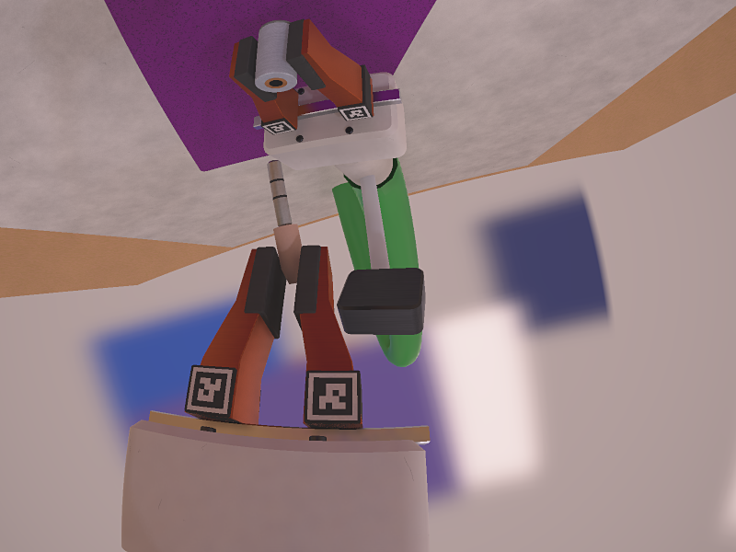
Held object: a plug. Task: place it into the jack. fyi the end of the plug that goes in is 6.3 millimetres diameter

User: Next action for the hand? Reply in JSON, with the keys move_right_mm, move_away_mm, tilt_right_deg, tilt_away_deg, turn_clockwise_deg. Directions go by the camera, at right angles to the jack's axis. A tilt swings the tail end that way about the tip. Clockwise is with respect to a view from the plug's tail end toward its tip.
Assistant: {"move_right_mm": 0.6, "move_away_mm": 1.4, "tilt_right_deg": -8, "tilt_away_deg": 2, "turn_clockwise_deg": 0}

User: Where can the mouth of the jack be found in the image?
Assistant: (275, 83)

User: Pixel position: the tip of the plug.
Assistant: (273, 161)

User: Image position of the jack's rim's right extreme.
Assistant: (283, 83)

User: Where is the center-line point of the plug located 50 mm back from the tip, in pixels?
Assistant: (294, 272)

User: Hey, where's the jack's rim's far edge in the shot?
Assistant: (275, 86)

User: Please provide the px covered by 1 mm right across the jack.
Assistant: 2.1

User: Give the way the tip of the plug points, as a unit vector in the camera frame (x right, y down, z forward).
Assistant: [-0.20, -0.98, -0.08]

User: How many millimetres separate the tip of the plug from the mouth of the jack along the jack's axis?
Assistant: 40.8 mm

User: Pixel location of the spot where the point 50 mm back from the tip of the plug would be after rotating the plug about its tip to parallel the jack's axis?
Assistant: (278, 274)

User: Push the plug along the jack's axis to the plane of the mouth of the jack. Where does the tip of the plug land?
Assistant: (274, 81)
